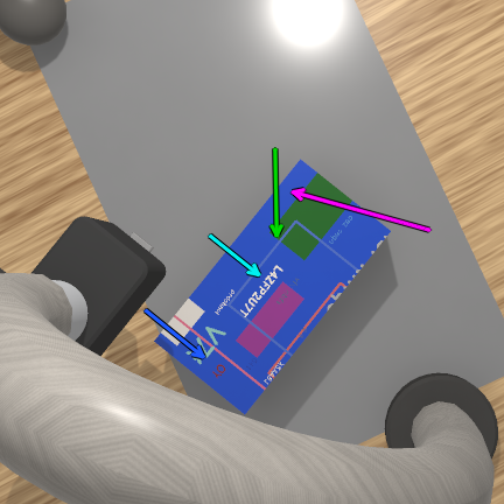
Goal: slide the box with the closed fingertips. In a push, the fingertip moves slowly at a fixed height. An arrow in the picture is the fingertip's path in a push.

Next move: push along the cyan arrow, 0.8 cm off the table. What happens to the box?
It slides along with almost no turn.
